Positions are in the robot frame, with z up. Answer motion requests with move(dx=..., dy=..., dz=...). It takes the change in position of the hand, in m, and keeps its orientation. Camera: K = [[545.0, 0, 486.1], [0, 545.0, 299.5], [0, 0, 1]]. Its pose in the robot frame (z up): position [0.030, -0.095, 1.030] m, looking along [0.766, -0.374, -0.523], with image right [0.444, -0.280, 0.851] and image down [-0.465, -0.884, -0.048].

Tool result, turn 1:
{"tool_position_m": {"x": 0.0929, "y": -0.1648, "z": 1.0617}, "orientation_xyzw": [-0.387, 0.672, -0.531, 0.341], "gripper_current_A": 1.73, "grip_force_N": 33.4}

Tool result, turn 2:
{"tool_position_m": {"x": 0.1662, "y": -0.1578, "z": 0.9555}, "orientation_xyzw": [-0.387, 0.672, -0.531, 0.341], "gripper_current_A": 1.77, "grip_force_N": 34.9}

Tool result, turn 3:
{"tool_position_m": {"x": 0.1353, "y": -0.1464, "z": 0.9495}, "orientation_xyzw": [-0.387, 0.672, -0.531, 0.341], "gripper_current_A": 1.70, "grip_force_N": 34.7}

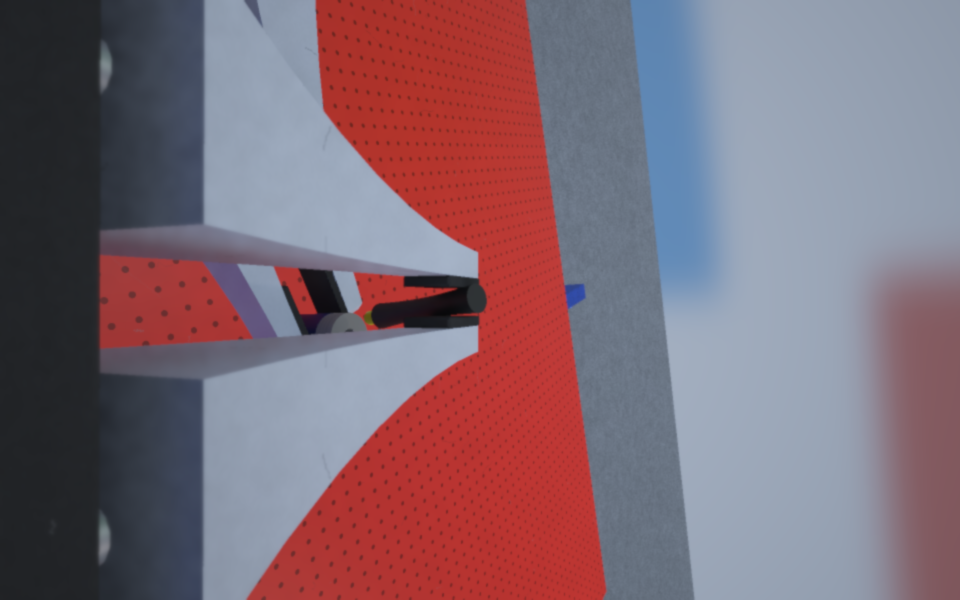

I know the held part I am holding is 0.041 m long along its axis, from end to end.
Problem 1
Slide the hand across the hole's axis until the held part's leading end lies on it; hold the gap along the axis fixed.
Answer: move(dx=-0.0029, dy=-0.0044, dz=-0.0001)
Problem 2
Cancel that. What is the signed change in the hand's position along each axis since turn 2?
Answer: {"x": -0.0309, "y": 0.0114, "z": -0.0060}
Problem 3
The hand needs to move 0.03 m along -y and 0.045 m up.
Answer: move(dx=0.0000, dy=-0.0300, dz=0.0450)
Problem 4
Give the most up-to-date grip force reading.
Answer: 34.7 N
